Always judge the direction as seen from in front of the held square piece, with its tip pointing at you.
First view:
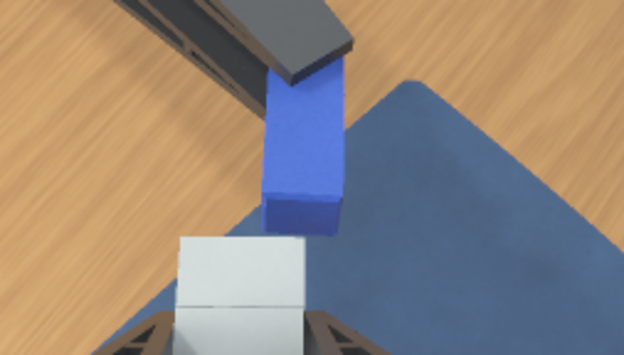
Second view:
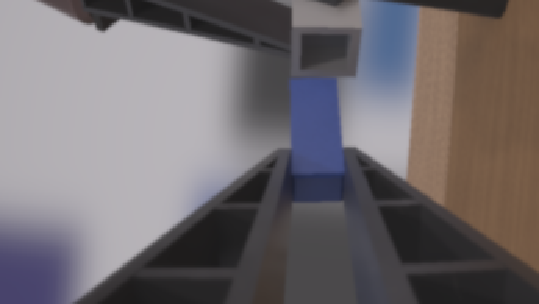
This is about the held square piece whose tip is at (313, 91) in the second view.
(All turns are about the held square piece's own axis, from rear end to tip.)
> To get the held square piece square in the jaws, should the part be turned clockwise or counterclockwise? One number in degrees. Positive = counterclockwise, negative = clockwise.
-1
